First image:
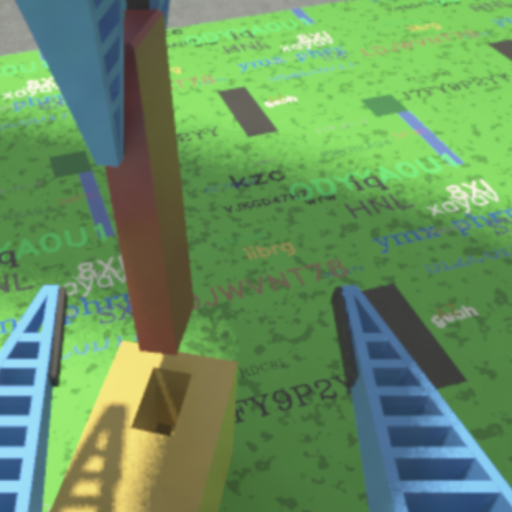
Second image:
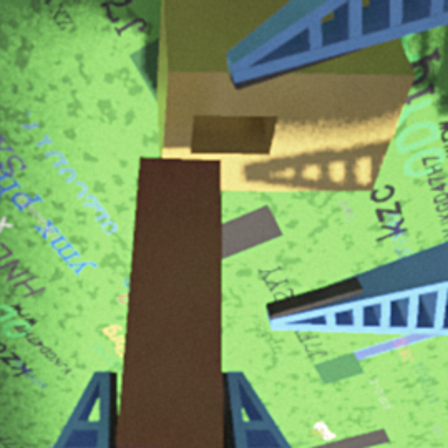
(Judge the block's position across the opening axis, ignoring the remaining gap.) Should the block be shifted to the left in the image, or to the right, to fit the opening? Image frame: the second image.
It should be shifted to the right.
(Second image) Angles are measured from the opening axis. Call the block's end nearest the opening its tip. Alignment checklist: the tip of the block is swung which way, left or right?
right
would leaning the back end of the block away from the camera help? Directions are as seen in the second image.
no
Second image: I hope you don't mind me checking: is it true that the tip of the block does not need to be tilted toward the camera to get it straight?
Yes
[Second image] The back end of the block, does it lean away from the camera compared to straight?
Yes
